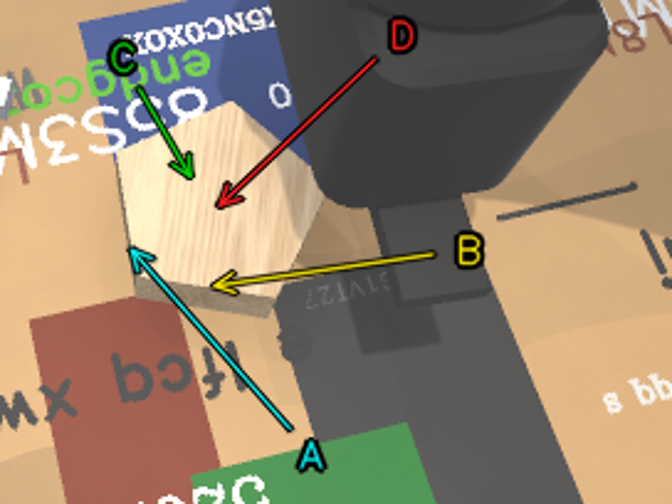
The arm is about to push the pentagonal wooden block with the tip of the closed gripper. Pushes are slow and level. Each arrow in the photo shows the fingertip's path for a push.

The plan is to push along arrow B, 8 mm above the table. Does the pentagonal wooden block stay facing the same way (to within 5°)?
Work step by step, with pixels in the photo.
The push goes from [432, 254] to [214, 285].
In the photo, it goes mostly left.
The center of mass is at [215, 212].
The push's line passes below the center of mass.
Pushing left, below the center of mass, turns it clockwise.
Answer: No.
